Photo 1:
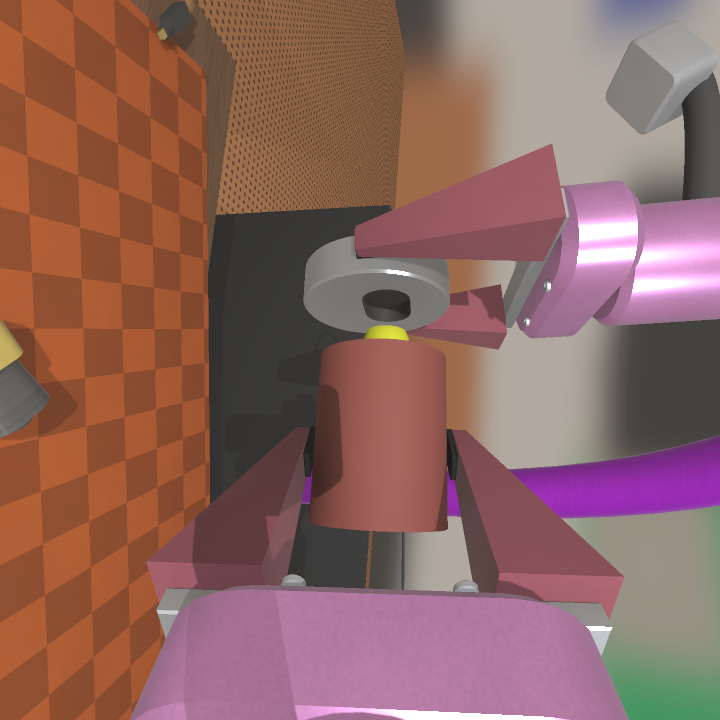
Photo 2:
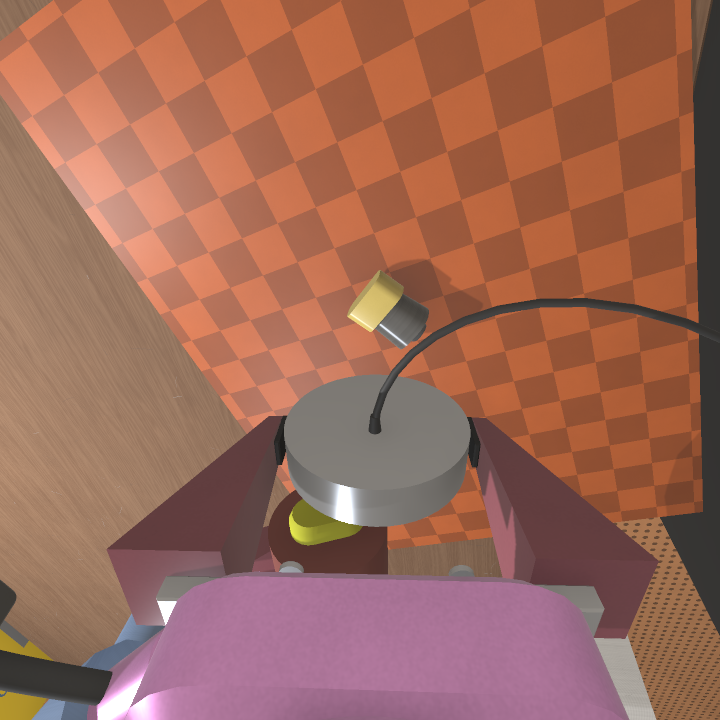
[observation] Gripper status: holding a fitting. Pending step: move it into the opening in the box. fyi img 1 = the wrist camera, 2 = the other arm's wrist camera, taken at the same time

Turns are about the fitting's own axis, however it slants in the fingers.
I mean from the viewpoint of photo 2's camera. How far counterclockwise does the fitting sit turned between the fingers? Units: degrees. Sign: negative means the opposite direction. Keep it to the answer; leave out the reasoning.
10.8

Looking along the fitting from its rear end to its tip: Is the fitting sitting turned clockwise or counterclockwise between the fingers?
Clockwise

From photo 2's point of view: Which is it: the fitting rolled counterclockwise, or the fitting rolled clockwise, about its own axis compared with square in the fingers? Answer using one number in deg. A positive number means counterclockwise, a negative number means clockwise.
10.8
